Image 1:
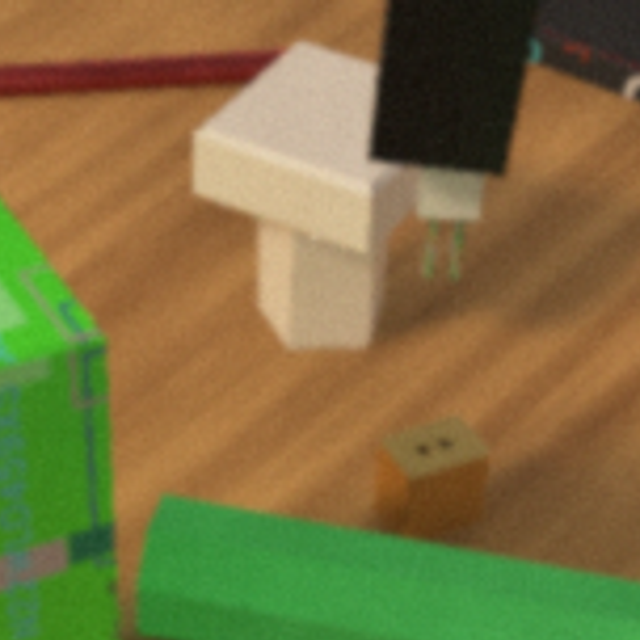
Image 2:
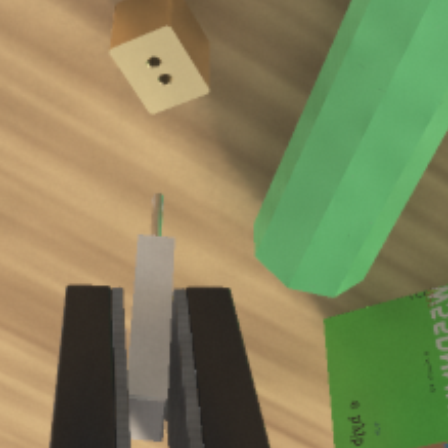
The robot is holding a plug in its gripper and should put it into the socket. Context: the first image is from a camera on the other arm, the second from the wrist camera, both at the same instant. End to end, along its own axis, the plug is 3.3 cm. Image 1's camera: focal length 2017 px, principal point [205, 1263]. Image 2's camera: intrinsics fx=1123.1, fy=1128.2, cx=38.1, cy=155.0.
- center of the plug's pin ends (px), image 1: [441, 275]
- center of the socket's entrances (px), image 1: [434, 445]
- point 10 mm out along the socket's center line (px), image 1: [441, 384]
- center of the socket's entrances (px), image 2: [159, 71]
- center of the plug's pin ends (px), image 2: [157, 206]
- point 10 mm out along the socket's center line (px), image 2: [156, 114]
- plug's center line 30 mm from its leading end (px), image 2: [145, 395]
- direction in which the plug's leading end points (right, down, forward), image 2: [0.12, -0.66, 0.74]
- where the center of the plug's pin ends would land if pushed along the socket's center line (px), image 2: [165, 80]
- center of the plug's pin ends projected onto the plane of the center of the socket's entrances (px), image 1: [423, 449]
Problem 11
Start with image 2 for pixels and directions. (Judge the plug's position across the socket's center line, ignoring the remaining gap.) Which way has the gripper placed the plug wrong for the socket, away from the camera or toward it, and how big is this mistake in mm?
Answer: Away from the camera, 1.6 mm.
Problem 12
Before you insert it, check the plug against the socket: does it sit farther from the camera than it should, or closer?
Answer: Farther
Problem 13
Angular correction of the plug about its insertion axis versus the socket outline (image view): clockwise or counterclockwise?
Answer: counterclockwise
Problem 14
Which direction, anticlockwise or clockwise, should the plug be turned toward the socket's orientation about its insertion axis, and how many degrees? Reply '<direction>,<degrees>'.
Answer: anticlockwise,31.1
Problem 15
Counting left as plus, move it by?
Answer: 0.9 mm
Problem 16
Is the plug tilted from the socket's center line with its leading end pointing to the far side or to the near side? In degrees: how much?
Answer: 0.0°
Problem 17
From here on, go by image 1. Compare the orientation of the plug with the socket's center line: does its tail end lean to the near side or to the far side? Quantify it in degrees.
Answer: 0.0°
